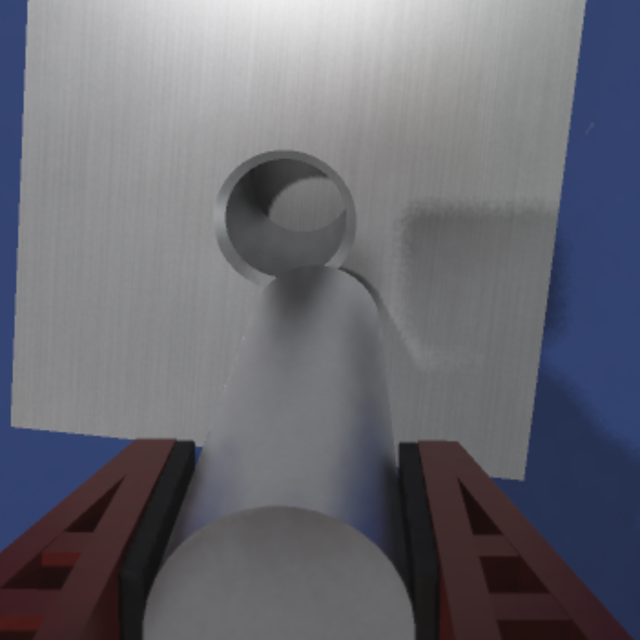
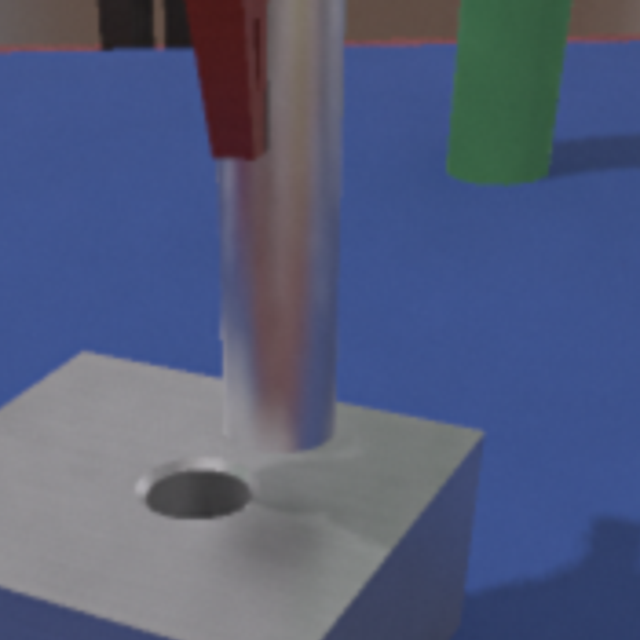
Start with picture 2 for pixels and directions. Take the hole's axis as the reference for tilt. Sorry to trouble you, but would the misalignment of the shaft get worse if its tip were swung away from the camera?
No
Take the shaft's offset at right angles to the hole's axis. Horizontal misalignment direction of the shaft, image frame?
right
